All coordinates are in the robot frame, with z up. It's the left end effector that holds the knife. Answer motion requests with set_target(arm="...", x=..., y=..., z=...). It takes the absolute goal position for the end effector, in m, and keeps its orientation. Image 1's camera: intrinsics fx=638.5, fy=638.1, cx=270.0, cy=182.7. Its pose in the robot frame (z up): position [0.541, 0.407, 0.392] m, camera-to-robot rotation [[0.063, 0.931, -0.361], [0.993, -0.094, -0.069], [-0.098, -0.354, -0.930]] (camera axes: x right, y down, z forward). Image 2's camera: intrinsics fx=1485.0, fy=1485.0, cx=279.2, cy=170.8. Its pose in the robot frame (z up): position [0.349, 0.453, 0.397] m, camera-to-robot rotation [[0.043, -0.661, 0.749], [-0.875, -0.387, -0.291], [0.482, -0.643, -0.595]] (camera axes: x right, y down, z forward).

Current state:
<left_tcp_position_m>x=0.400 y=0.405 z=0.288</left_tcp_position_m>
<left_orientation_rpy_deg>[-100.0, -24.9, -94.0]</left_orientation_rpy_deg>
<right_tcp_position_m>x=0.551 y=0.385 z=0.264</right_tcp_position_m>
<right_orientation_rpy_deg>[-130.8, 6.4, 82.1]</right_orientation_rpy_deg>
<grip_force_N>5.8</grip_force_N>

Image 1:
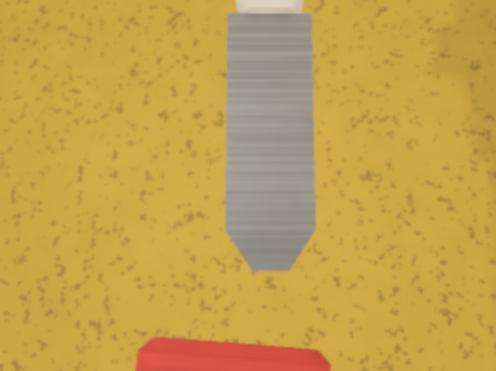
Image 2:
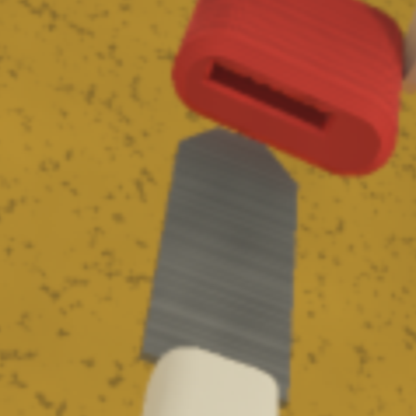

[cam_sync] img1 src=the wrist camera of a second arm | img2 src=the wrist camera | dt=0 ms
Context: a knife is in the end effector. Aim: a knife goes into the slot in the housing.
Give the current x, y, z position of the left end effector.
x=0.400 y=0.405 z=0.288
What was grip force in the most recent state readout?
5.8 N
